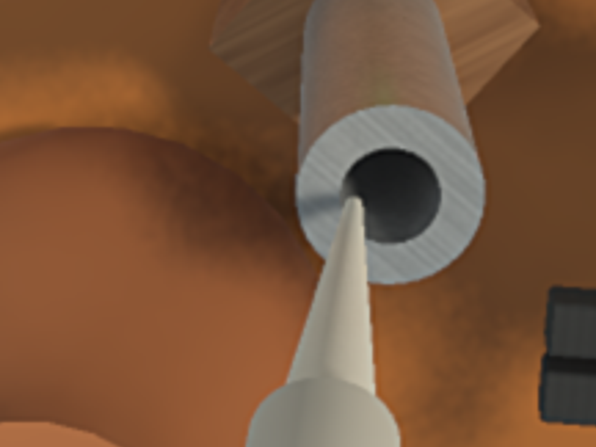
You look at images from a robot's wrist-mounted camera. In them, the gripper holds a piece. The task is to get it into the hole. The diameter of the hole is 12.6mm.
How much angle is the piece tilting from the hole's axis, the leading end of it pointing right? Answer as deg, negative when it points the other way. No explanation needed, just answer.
4
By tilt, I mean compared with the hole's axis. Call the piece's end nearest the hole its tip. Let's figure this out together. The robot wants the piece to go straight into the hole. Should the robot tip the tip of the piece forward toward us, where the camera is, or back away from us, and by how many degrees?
Back away from us, 5 degrees.
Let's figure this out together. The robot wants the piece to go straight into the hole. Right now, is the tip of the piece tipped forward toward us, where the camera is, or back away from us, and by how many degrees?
Forward toward us, 5 degrees.
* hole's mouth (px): (390, 196)
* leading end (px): (353, 204)
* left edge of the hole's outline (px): (339, 200)
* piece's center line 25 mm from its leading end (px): (341, 300)
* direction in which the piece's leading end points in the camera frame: [0.08, -0.48, 0.87]
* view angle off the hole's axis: 19°
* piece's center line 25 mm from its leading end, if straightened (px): (357, 280)
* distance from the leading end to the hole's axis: 5 mm
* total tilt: 7°
